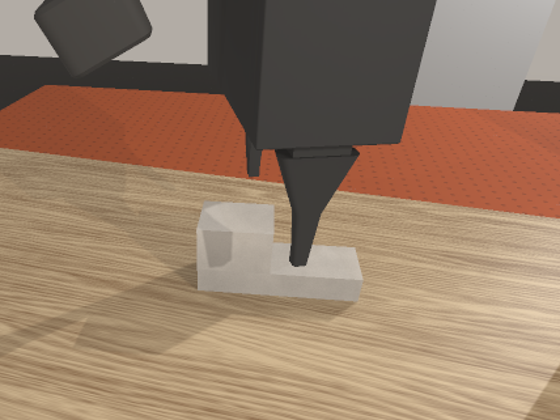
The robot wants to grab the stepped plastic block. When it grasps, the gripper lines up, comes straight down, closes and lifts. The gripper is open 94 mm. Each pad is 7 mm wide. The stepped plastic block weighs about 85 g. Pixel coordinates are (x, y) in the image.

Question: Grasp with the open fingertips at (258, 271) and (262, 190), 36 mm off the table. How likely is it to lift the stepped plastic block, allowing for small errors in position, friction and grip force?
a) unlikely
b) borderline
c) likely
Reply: c
